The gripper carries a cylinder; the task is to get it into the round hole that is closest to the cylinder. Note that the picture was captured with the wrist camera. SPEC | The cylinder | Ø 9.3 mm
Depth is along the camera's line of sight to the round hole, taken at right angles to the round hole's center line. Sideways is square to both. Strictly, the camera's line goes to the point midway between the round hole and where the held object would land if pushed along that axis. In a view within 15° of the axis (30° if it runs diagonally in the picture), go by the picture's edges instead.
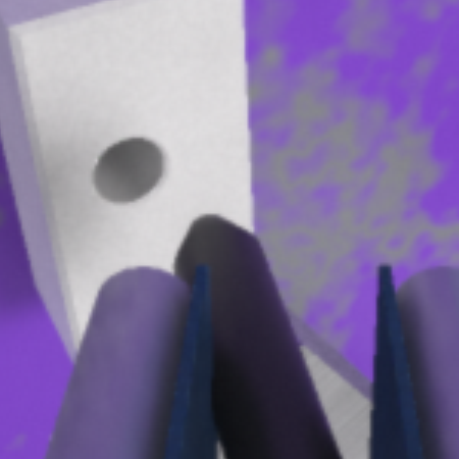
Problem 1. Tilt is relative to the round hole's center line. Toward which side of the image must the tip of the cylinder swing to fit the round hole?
Left

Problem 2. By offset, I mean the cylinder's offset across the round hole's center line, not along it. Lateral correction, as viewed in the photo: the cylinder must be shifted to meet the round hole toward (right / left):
Left

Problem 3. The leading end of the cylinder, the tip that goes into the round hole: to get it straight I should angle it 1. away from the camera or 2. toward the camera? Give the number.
2

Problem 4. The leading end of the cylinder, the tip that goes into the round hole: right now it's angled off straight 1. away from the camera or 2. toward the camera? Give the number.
1

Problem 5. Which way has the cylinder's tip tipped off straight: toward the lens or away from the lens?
Away from the lens, by 6°.

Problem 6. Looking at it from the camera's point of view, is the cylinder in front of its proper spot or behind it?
front
